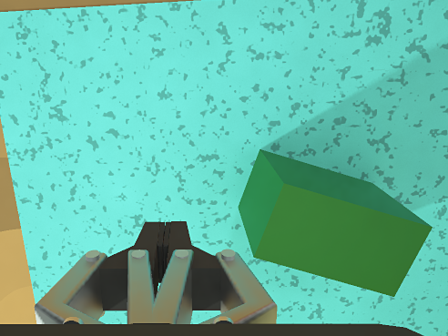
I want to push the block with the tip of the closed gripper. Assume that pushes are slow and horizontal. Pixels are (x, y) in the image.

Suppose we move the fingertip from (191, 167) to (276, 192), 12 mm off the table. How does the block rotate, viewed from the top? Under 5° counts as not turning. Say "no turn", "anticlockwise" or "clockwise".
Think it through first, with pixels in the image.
In the image, it goes mostly right.
The center of mass is at (320, 215). Projected to the push's height, it's at (310, 202).
The push's line passes through the center of mass.
Pushing right, through the center of mass, slides it with almost no turn.
Answer: no turn
